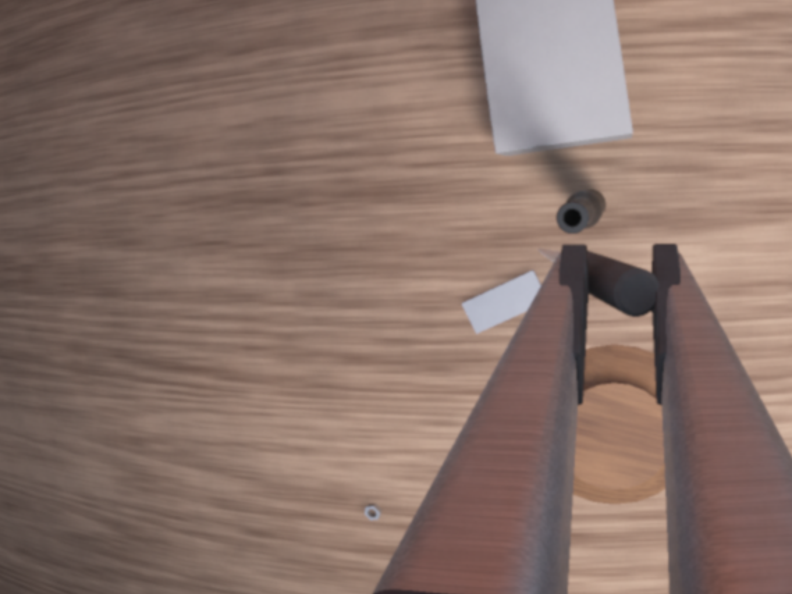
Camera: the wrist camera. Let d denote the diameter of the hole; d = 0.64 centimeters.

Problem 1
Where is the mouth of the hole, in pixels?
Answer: (572, 217)

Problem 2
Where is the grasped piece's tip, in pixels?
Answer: (539, 249)

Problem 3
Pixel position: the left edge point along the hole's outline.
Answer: (562, 217)

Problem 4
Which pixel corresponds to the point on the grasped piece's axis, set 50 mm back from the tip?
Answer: (578, 266)

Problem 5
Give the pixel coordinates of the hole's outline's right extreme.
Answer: (581, 217)

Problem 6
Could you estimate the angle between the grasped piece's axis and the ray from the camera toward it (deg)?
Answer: 12 deg

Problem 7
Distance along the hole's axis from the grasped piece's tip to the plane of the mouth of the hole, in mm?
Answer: Unclear from nearly end-on: about 0 to 14 mm. A look from the side would settle it.

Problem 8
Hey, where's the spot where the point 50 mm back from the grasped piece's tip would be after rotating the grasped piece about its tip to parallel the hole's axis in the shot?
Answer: (516, 269)

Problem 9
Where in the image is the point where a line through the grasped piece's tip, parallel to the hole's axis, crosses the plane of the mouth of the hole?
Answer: (542, 247)

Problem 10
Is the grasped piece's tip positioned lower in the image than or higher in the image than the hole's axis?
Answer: Lower

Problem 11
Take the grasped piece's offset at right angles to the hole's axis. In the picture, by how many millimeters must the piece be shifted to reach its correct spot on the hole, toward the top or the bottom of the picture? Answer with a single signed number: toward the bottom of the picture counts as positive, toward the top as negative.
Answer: -10 mm

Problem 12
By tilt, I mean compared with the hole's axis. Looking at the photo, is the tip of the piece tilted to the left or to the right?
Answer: To the left.

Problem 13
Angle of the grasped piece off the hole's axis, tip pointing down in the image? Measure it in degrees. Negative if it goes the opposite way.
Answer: 0
